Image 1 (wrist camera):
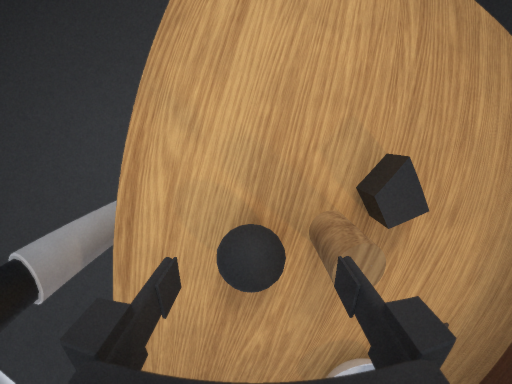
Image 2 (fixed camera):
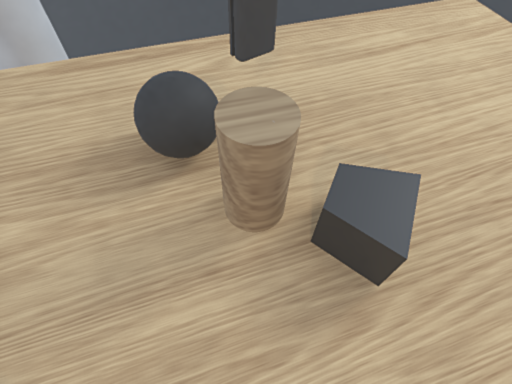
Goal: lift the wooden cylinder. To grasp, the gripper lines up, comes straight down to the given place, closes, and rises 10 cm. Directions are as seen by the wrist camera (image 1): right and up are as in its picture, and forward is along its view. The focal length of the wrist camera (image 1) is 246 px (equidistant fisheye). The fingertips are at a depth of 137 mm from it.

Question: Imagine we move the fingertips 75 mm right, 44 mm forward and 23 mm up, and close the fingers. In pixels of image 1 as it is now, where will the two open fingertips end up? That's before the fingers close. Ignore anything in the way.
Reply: (294, 225) and (401, 221)

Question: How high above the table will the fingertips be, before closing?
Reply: 52 mm

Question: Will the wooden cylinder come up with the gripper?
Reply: No
